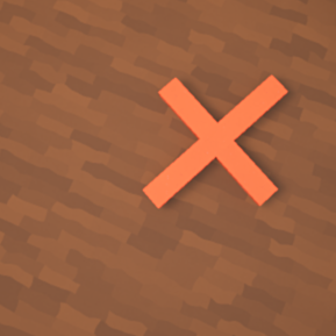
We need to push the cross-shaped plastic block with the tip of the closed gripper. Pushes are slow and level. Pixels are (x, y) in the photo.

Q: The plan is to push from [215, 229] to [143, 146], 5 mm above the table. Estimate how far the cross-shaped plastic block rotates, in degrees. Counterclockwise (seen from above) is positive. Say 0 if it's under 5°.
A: -40
